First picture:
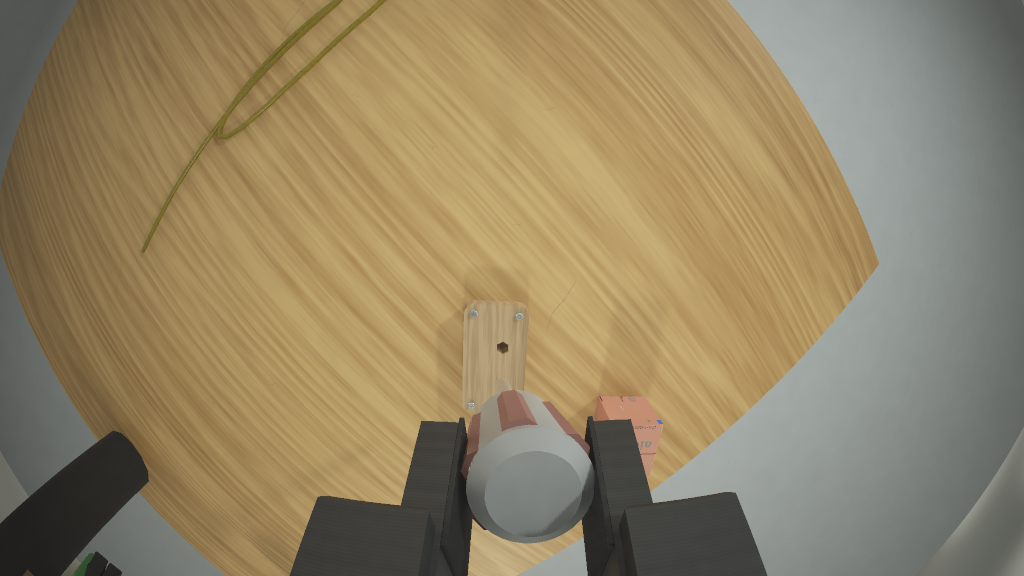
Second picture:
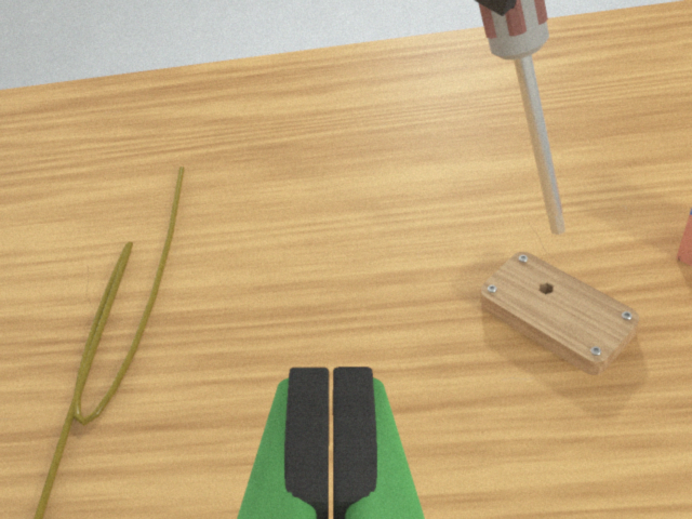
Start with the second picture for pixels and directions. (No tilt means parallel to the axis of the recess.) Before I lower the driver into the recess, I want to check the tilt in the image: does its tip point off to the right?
Yes
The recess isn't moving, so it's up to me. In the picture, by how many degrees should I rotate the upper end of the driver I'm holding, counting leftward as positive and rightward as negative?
-14.4°
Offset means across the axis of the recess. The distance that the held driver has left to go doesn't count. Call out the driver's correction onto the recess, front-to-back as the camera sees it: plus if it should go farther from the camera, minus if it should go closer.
+1.4 mm
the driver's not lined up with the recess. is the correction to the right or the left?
to the left
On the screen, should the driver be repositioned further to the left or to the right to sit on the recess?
It should be repositioned further to the left.
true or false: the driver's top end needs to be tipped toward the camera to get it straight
true
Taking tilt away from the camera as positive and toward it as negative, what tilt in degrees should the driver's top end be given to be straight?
-10.3°
